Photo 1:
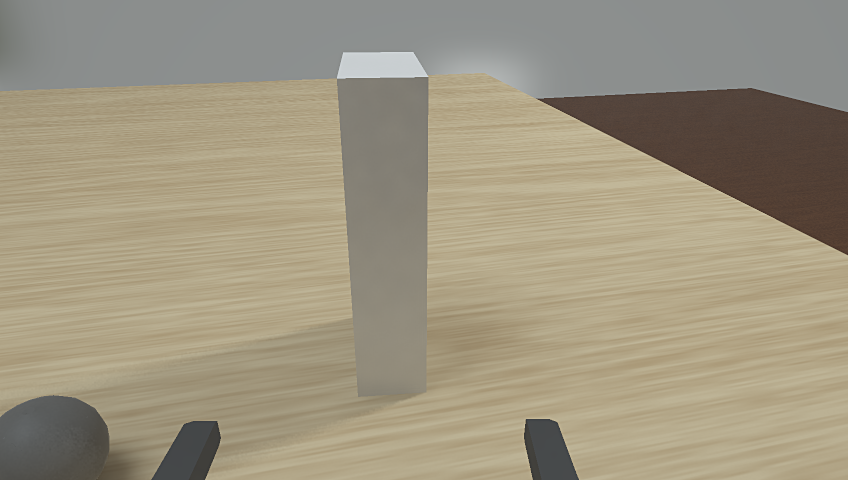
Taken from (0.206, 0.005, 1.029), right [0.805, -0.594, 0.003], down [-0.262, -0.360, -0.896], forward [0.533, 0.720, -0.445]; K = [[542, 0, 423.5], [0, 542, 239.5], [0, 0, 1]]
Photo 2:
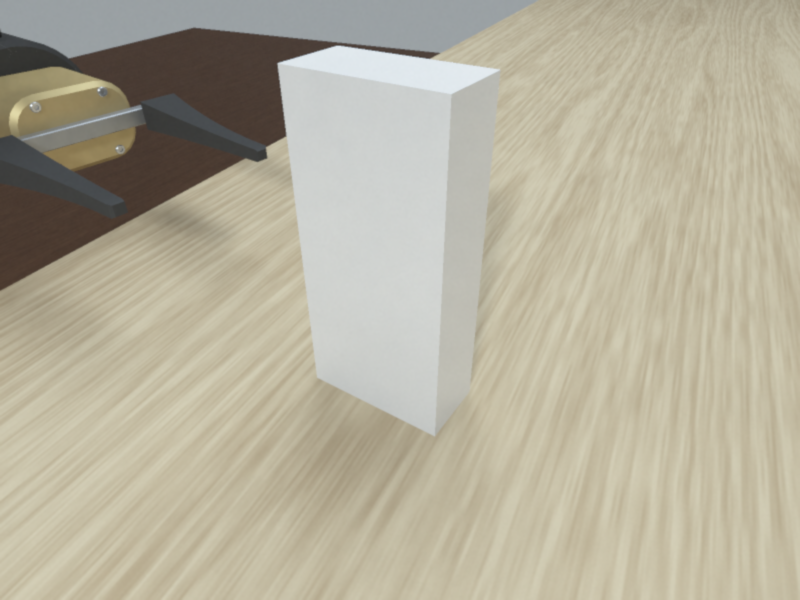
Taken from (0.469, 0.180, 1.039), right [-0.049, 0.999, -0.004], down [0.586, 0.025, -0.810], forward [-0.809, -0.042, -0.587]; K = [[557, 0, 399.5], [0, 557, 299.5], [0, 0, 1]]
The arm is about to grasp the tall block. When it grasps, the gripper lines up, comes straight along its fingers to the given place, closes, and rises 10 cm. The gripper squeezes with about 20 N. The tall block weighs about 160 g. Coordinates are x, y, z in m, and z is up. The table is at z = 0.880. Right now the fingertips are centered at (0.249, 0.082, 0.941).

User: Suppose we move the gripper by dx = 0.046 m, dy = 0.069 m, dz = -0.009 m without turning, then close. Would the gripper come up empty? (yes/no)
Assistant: no

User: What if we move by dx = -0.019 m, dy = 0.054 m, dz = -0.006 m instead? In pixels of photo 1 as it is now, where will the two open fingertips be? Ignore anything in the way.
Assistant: (89, 355) and (330, 354)
